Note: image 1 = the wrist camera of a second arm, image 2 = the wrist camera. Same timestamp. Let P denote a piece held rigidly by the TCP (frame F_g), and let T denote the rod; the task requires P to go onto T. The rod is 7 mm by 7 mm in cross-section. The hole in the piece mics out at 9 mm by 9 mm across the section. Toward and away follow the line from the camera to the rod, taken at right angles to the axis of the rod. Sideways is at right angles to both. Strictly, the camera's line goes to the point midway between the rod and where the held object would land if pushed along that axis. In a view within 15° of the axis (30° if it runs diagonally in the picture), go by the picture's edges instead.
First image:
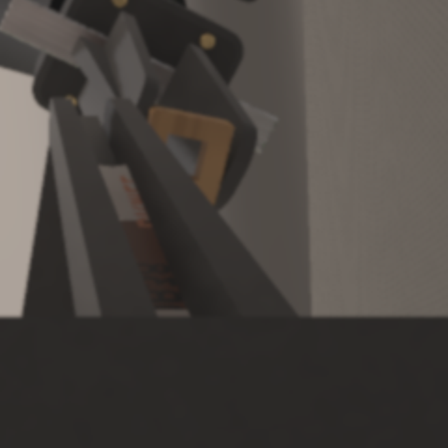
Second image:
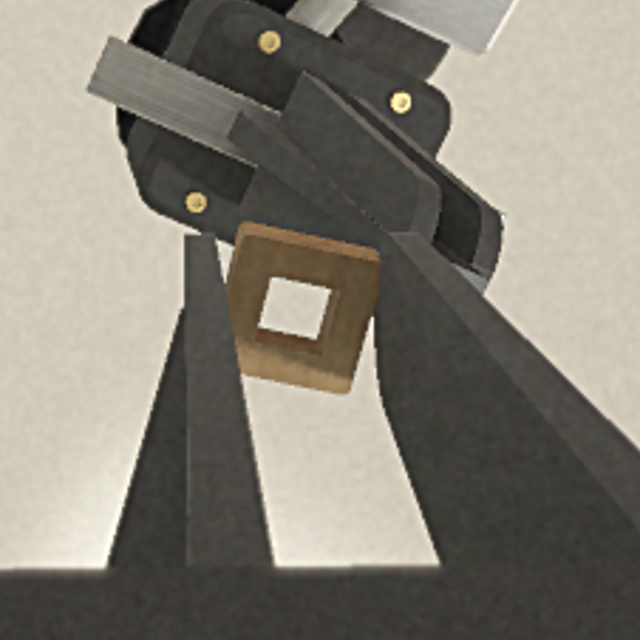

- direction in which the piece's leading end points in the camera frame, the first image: [-0.02, 0.16, -0.99]
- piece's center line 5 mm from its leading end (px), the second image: (296, 313)
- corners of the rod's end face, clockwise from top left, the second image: (447, 261), (490, 280), (468, 324), (425, 305)
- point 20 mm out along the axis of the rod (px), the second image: (501, 330)
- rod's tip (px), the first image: (80, 131)
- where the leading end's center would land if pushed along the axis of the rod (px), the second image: (280, 283)
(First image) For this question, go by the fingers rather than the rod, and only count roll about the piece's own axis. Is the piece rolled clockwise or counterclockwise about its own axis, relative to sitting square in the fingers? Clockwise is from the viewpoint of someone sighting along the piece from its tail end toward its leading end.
clockwise
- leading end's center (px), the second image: (292, 300)
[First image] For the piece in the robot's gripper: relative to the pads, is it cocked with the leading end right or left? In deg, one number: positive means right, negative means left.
1
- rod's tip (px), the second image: (458, 293)
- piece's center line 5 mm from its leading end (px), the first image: (180, 153)
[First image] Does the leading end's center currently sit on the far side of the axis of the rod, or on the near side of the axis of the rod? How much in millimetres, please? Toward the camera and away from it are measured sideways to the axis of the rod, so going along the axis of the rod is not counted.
18.3 mm to the far side
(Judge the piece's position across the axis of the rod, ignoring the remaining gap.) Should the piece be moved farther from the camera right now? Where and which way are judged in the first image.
No
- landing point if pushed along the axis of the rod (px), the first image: (192, 171)
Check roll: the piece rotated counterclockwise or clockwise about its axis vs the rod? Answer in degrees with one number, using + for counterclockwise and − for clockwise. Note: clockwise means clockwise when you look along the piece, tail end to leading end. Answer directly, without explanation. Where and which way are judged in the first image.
12
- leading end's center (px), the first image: (183, 157)
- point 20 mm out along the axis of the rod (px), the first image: (74, 108)
